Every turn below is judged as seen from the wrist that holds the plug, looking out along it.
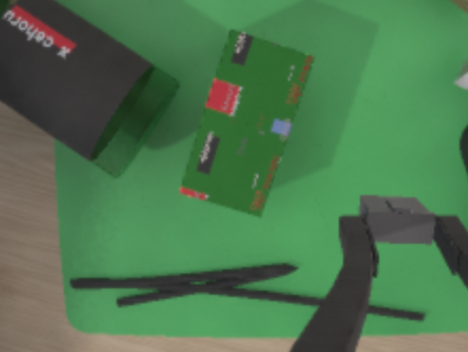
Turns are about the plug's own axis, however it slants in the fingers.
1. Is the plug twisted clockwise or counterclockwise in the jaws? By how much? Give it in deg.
Clockwise, 2.4°
